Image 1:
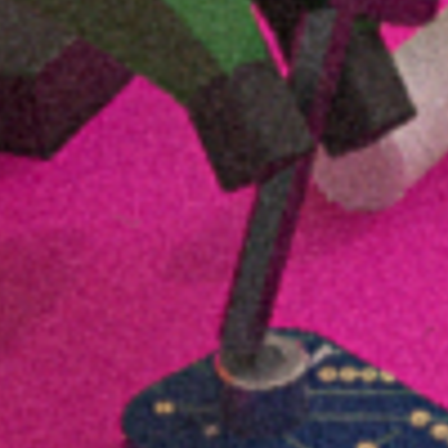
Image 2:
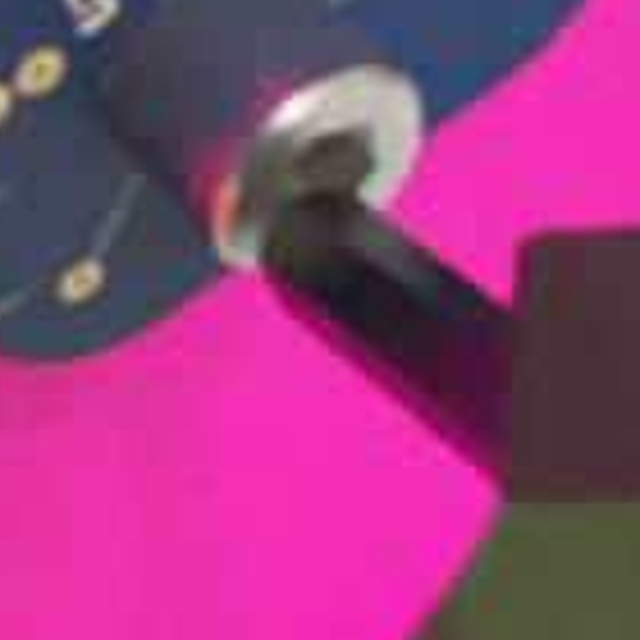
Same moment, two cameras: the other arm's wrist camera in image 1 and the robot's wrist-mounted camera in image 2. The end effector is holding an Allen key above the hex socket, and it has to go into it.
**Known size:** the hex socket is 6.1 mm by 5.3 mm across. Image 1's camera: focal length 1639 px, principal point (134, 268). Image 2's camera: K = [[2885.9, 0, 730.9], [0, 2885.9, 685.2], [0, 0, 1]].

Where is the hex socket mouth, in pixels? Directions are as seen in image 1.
(260, 357)
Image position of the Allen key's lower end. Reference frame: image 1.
(238, 348)
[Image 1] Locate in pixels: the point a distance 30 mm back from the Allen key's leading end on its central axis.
(307, 92)
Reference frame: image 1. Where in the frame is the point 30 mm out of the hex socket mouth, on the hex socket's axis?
(247, 120)
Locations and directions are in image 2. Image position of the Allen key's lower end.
(311, 246)
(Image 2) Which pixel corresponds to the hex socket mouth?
(325, 179)
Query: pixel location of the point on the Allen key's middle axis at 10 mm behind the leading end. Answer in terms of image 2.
(434, 342)
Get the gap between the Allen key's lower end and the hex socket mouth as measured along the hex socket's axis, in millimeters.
1.1 mm
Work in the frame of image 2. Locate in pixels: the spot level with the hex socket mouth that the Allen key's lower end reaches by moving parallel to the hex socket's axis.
(294, 228)
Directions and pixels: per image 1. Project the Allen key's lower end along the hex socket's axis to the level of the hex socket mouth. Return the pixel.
(238, 356)
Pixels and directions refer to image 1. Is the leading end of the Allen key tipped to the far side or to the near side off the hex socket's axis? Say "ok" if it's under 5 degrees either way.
Near side
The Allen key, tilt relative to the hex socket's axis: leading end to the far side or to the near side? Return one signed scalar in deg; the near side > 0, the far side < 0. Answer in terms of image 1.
17
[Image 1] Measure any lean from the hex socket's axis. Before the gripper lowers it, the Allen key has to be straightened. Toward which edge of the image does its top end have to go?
Left
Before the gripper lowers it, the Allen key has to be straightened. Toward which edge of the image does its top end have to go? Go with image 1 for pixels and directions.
Left
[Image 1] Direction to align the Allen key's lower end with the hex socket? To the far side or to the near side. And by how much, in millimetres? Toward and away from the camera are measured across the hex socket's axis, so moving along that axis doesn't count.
Near side, 0.4 mm
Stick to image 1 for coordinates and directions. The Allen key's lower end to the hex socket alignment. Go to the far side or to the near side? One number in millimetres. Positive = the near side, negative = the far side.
0.4
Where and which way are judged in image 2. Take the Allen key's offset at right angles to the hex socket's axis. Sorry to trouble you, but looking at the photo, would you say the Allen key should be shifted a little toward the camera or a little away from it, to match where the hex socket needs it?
toward
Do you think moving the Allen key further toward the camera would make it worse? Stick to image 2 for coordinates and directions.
No
